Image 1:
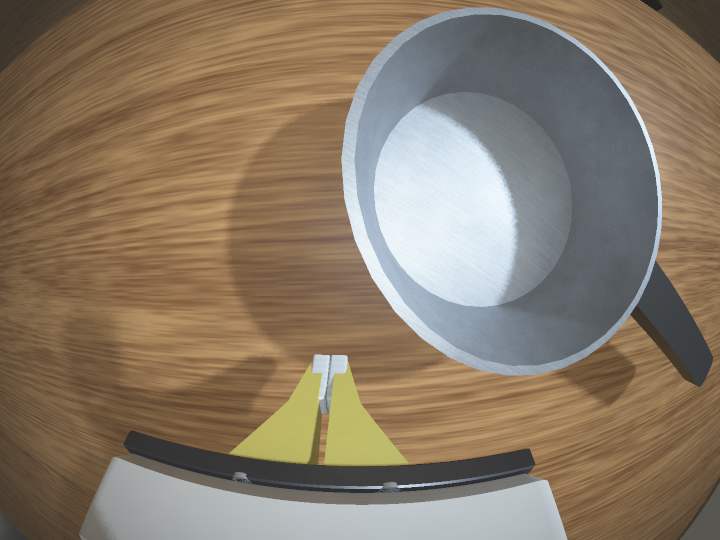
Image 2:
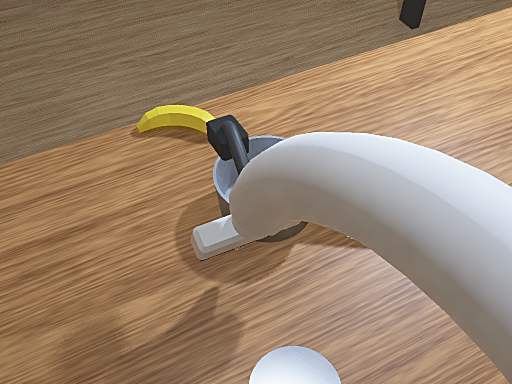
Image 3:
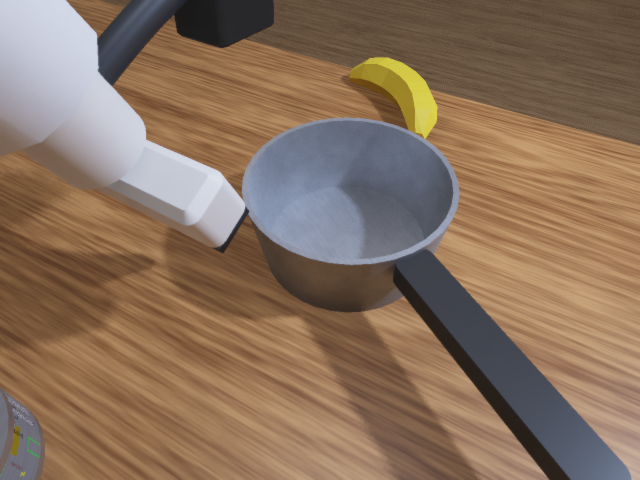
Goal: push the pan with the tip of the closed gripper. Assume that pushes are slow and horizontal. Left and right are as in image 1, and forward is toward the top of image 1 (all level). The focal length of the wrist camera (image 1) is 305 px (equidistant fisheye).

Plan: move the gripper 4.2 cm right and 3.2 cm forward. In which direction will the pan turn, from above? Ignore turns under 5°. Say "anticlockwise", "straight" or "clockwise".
straight

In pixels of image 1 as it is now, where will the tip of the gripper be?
[450, 275]
